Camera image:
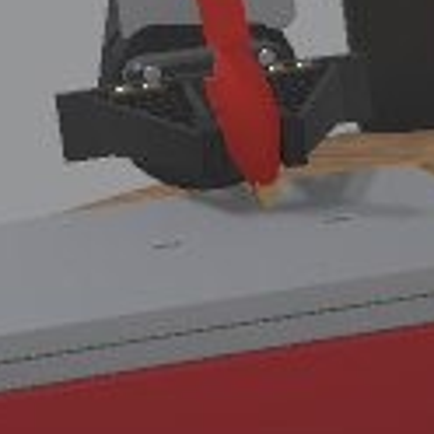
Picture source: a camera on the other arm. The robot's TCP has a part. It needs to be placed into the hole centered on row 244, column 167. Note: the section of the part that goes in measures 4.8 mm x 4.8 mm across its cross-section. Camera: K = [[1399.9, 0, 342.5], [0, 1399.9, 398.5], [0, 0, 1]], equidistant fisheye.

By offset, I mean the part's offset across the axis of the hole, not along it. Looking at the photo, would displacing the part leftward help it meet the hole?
Yes
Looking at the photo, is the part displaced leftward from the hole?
No
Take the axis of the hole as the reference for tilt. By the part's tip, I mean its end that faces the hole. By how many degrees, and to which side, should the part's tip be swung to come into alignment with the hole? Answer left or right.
6 degrees, left
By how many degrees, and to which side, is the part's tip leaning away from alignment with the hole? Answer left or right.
6 degrees, right
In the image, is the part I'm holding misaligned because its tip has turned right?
Yes
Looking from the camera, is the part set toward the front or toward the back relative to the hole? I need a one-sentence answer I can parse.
It is set toward the back.
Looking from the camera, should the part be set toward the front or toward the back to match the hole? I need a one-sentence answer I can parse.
It should be set toward the front.
